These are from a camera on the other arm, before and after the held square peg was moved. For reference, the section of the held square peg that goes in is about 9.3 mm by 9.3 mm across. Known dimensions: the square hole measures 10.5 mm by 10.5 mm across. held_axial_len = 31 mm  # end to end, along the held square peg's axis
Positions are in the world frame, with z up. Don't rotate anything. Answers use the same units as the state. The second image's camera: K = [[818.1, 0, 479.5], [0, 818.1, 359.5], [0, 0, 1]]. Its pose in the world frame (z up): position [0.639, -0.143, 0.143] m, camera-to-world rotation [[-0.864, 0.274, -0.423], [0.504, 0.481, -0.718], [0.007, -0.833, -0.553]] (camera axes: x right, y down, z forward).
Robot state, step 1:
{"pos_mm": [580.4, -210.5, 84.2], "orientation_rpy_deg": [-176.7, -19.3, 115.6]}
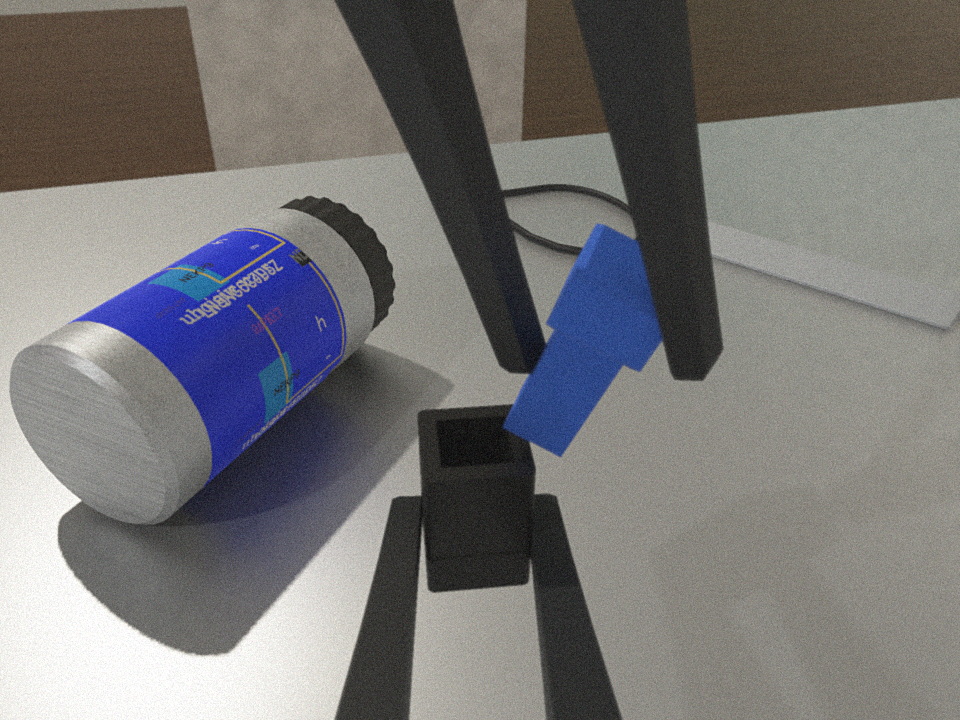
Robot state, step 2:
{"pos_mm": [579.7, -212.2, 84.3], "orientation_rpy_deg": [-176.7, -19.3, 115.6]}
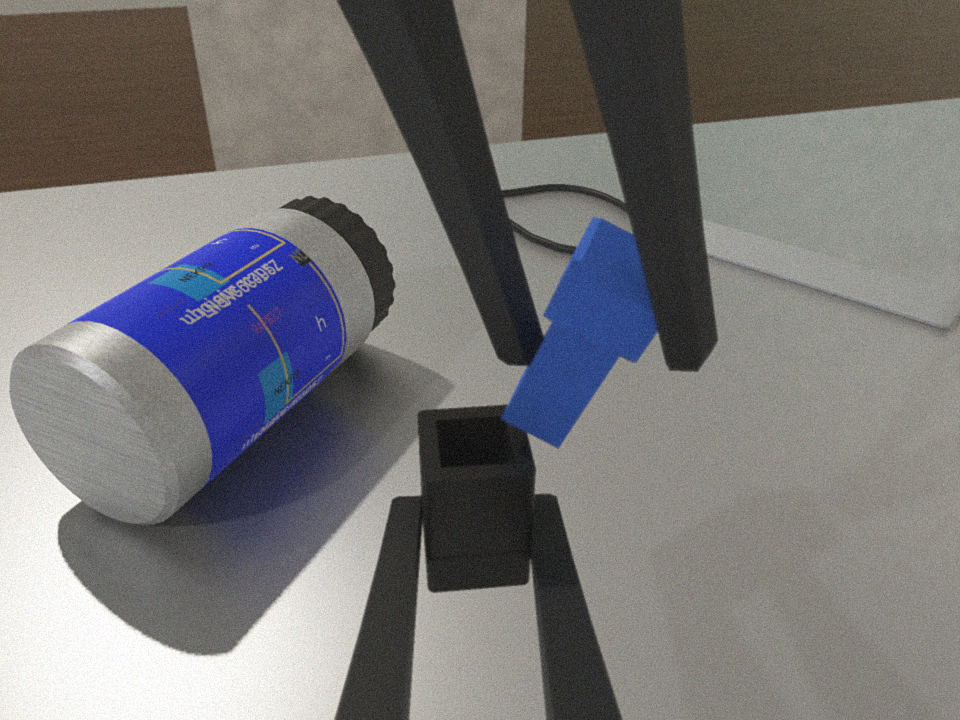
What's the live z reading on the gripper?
84.3 mm
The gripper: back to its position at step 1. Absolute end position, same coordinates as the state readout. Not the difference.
[580.4, -210.5, 84.2]
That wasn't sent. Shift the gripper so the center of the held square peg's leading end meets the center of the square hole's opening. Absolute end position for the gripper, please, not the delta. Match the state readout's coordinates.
[589.6, -213.8, 82.2]
